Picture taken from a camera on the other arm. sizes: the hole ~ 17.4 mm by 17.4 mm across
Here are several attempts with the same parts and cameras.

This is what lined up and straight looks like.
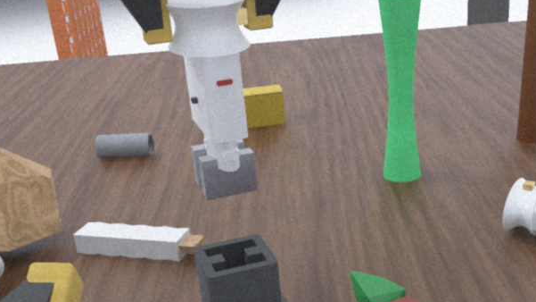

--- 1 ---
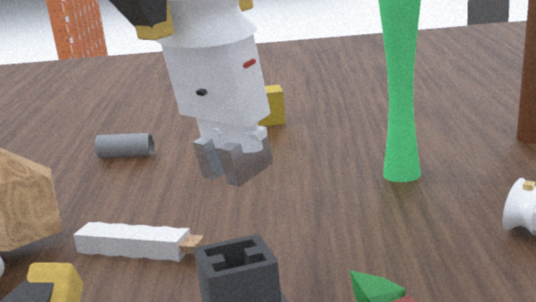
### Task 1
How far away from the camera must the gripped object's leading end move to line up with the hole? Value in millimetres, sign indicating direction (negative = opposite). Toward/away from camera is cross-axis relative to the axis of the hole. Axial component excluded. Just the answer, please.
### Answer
0
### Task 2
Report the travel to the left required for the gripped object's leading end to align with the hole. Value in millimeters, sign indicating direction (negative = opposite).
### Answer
+4
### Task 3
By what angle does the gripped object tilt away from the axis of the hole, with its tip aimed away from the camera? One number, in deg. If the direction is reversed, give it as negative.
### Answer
+6
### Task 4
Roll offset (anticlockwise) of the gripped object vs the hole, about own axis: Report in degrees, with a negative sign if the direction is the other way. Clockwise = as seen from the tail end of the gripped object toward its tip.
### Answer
+30
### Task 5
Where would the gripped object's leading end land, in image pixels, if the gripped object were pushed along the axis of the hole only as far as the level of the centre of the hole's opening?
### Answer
(247, 253)
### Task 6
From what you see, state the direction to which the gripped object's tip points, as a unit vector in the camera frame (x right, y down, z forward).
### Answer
[0.18, 0.84, 0.52]
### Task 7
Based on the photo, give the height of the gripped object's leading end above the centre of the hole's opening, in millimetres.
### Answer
29

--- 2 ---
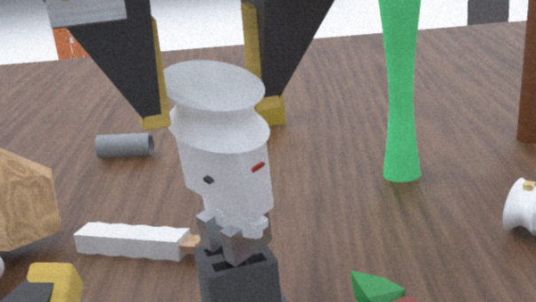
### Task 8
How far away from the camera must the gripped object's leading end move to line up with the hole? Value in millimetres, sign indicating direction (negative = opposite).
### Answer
+4
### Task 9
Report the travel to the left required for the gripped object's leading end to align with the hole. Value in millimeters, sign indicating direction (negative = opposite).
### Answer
+1
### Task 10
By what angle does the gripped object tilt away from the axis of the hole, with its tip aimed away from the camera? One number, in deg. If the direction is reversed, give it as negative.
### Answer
+14
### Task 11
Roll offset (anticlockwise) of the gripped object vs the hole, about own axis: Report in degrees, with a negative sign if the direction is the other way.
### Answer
+26
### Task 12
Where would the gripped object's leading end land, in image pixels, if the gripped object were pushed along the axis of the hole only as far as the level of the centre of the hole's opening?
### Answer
(239, 260)
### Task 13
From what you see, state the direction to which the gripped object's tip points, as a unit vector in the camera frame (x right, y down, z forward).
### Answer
[0.08, 0.77, 0.63]
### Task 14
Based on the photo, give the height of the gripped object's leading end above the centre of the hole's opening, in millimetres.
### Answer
6

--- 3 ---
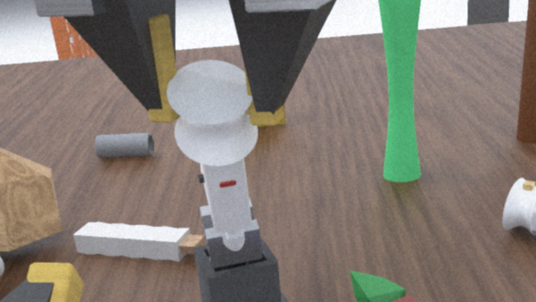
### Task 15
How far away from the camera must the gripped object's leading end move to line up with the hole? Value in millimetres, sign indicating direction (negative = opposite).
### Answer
+4
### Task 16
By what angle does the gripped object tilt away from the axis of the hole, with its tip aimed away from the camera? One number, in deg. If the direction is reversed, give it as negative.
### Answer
+15
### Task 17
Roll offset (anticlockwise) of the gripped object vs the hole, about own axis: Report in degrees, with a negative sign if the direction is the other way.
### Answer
-7
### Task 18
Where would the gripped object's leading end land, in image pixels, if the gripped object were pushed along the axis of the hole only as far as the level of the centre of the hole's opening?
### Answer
(234, 260)
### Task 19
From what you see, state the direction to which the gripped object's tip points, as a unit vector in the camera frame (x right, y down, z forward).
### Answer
[0.06, 0.77, 0.64]
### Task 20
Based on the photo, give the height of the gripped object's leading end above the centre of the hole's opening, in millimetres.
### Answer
5

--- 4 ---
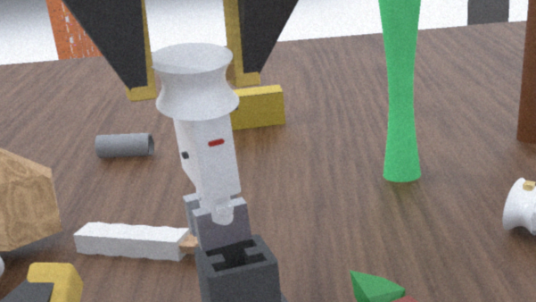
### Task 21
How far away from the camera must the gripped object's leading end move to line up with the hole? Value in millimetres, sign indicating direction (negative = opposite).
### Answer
+4
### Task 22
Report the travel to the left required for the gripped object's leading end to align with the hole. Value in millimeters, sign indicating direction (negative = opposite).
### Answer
-4
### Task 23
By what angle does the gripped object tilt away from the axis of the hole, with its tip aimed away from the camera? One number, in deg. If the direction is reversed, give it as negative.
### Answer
+3
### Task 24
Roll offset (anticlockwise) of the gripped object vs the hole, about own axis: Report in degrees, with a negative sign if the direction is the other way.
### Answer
+3
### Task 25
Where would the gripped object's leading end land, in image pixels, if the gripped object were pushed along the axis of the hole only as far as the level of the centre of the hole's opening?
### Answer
(223, 262)
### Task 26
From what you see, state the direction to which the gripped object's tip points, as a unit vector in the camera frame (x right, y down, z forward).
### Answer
[0.10, 0.88, 0.47]
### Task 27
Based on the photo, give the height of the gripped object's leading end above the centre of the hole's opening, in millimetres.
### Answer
10

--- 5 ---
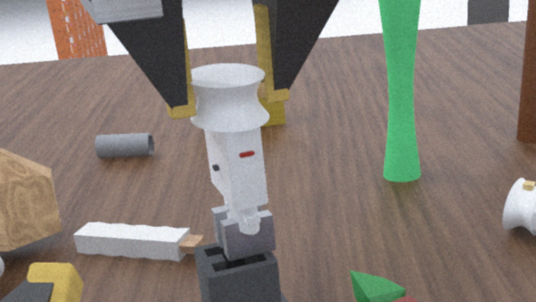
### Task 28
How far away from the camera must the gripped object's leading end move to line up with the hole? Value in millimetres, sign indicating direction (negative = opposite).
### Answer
-3
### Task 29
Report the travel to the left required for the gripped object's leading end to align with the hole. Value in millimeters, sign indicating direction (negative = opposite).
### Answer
+4
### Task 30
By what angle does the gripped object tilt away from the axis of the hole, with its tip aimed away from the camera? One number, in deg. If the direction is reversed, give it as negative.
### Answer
-1
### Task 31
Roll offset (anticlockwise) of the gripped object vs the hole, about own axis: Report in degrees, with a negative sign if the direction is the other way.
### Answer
+2
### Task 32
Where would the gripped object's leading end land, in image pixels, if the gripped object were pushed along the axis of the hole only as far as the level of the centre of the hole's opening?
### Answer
(246, 249)
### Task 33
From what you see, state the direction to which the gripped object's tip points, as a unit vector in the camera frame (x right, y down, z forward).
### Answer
[0.09, 0.91, 0.41]
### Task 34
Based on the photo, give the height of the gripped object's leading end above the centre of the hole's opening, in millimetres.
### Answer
1

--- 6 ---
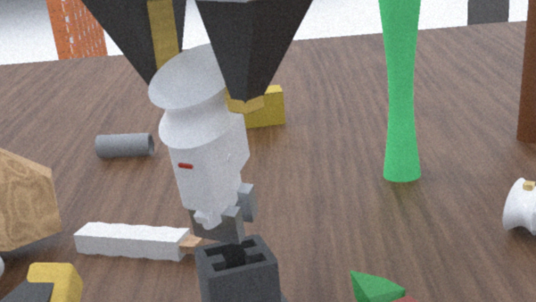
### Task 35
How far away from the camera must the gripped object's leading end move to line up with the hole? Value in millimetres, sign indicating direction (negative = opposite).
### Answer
-6
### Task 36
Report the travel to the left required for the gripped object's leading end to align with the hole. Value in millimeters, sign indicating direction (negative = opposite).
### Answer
-1
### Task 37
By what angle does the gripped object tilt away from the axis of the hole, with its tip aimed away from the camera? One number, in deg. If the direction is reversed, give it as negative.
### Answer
+17
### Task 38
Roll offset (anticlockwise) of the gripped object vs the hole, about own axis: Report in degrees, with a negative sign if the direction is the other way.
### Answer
-40
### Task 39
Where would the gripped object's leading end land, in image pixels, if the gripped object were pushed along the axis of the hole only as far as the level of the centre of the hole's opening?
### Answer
(230, 247)
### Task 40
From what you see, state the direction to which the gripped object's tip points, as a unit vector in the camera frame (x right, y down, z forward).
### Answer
[0.09, 0.74, 0.67]
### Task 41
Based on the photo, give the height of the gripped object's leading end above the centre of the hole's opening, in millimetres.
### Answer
8

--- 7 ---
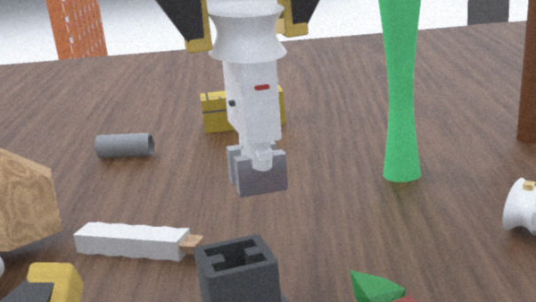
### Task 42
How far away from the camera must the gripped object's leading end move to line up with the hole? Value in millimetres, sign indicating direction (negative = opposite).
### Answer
-12
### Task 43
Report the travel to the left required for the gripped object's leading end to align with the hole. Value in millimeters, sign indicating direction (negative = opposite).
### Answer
+10
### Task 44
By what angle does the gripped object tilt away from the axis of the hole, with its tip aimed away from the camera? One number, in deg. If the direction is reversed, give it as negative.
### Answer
-1
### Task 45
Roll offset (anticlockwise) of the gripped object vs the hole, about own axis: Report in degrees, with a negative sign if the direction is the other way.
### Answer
-2
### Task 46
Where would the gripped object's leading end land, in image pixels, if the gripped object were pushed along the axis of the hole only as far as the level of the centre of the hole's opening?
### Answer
(263, 235)
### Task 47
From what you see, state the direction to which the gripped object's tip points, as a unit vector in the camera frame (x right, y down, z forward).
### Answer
[0.06, 0.91, 0.41]
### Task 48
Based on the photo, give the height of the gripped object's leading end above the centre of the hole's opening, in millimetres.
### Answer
19
